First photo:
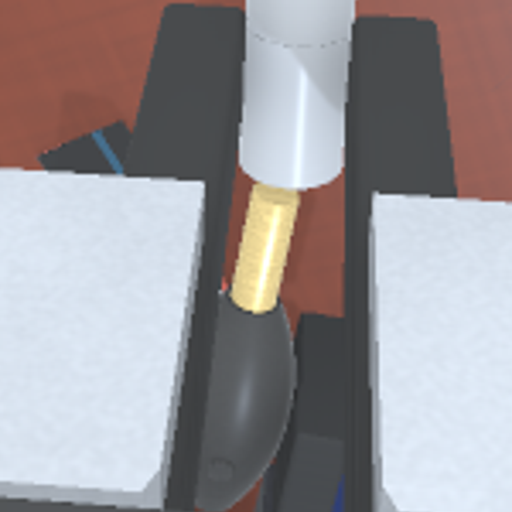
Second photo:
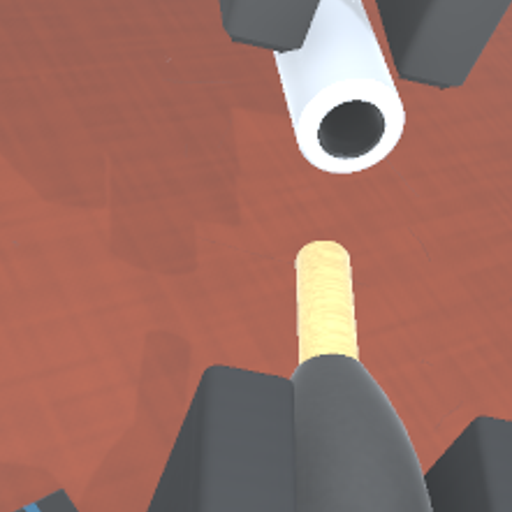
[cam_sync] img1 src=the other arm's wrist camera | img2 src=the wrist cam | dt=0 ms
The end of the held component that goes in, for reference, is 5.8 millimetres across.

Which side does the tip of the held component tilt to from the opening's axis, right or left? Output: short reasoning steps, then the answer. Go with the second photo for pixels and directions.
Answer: Tip at (322, 259)
20 mm back along its center line: (331, 410)
If it were straight, that would be at (361, 408)
The difference has a component of 28.6 px left
At about 10.69 px/mm, that's 28.6 / 10.69 = 2.7 mm
Its tail end leans asin(2.7 / 20) = 8° that way, so its tip points right
=> right

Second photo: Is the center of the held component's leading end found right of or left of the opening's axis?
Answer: left

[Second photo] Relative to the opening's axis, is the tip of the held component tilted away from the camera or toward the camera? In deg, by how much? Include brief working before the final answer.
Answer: Tip at (322, 259)
20 mm back along its center line: (331, 410)
If it were straight, that would be at (361, 408)
The difference has a component of 4.4 px toward the camera
At about 6.09 px/mm, that's 4.4 / 6.09 = 0.7 mm
Its tail end leans asin(0.7 / 20) = 2° that way, so its tip points away from the camera
=> away, 2 deg

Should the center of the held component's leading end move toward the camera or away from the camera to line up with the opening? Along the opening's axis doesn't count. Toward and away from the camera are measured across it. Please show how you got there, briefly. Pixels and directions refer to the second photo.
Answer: The second photo: tip at (322, 259), opening at (351, 130)
The first photo: tip at (276, 191), opening at (290, 164)
Let g be the gap along the axis, d the offset away from the second photo's camera, and s the offset to the right in the second photo
s ≈ -6.7 mm
In the second photo it looks 11.3 mm out along the axis: 0.62 g + 0.79 d + 0.05 s = 11.3
In the first photo it looks 3.4 mm out along the axis: 0.87 g - 0.4 d + 0.27 s = 3.4
Solving: g = 9.4 mm, d = 7.4 mm
=> toward

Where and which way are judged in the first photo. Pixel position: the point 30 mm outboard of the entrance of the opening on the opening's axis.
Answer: (276, 383)

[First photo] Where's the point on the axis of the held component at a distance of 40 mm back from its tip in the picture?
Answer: (222, 439)

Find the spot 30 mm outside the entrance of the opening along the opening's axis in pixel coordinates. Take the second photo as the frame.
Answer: (422, 345)

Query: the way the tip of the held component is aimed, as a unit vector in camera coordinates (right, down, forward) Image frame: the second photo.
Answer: [-0.02, -0.81, 0.58]

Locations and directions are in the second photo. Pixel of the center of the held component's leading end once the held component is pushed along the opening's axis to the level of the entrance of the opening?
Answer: (307, 201)

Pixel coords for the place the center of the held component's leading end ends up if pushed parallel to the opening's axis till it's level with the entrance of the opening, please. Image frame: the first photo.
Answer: (280, 123)

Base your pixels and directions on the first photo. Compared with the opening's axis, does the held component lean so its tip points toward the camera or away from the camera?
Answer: toward

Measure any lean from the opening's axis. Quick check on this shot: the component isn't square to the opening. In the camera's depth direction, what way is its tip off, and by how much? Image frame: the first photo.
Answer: Toward the camera, 3°
